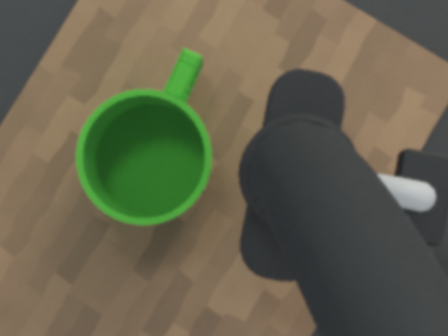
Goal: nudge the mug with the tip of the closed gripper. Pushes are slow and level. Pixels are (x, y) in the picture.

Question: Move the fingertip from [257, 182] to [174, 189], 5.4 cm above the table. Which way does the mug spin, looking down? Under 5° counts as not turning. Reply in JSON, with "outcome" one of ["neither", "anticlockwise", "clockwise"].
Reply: {"outcome": "clockwise"}
